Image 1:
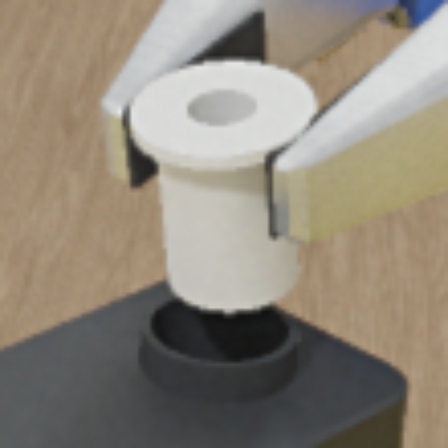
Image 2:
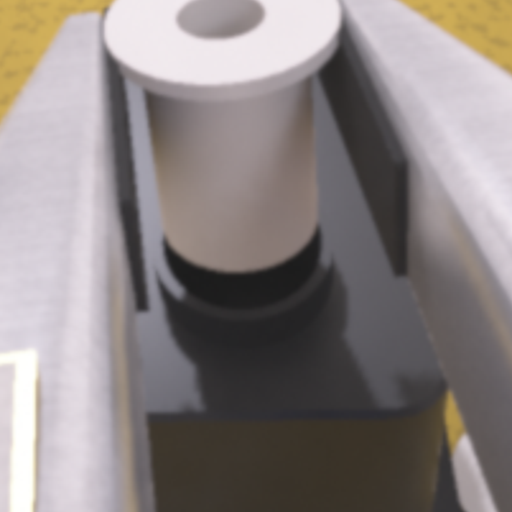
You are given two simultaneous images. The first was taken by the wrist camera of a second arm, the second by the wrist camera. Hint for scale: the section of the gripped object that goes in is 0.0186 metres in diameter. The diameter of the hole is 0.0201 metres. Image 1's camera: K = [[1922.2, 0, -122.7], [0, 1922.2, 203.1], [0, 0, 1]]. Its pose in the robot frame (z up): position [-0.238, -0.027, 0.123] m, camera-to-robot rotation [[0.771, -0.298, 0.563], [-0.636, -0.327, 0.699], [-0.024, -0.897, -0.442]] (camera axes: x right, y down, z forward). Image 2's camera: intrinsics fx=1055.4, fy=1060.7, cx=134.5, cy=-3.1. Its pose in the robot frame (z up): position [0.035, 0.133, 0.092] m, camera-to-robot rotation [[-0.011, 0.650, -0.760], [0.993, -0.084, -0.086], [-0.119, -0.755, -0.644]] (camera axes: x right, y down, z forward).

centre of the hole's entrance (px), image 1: (219, 326)
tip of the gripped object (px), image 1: (233, 272)
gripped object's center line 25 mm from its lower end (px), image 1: (222, 125)
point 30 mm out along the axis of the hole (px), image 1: (230, 139)
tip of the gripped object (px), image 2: (239, 214)
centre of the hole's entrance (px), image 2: (241, 239)
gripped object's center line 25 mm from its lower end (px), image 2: (222, 37)
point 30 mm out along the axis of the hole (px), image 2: (226, 70)
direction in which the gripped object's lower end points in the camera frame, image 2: [0.12, 0.86, 0.50]
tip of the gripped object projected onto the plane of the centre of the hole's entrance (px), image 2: (242, 255)
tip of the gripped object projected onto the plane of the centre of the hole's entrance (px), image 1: (229, 321)
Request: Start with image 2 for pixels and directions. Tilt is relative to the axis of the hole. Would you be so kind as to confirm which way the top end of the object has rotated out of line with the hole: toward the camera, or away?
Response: Away
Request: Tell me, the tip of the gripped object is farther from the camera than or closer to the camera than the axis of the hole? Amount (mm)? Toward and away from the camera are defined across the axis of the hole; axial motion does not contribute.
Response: closer, 2.4 mm
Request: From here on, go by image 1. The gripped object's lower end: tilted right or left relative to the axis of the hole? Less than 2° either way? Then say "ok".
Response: right
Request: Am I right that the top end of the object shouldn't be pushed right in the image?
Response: No
